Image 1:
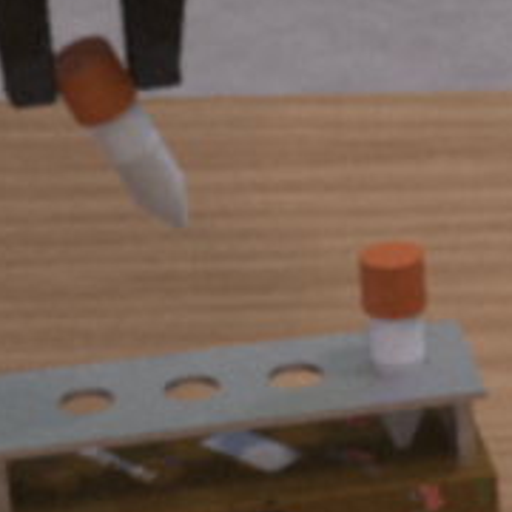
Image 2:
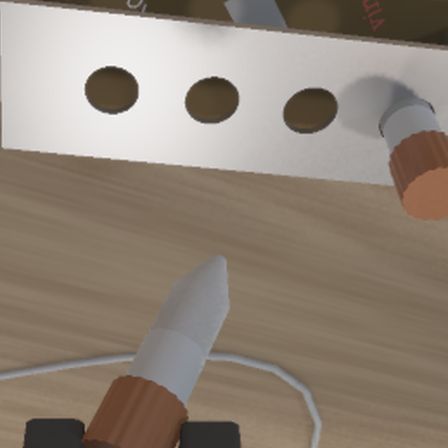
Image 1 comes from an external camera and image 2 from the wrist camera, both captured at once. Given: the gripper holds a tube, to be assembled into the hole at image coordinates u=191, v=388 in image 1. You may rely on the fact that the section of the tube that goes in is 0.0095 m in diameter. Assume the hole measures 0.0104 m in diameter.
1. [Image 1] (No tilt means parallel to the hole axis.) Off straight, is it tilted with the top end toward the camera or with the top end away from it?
Top toward

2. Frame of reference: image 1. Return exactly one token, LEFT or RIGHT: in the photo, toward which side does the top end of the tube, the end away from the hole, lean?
LEFT

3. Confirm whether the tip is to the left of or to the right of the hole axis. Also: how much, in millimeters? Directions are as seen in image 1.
0.9 mm right

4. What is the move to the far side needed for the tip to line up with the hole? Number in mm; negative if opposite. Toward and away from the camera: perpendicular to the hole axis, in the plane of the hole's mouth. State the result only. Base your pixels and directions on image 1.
7.0

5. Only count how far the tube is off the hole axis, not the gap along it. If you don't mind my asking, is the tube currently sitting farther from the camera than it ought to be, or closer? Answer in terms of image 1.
closer

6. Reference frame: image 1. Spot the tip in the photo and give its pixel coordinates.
(181, 226)

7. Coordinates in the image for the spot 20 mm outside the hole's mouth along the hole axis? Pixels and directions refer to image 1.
(182, 288)

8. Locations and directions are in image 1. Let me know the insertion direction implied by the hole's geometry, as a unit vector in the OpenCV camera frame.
[0.02, 0.90, 0.44]

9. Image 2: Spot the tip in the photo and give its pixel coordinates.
(219, 259)

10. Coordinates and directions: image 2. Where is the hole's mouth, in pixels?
(211, 101)

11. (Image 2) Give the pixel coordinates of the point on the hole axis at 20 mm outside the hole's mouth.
(219, 166)

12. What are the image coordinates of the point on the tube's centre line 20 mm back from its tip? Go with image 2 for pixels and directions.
(172, 355)

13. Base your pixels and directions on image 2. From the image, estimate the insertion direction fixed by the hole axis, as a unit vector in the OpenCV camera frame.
[0.02, -0.72, 0.69]

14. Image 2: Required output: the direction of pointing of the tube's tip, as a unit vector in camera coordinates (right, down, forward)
[0.42, -0.72, 0.56]

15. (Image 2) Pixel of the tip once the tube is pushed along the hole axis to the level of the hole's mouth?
(207, 132)

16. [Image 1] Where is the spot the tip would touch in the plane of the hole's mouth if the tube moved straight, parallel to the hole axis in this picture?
(197, 404)
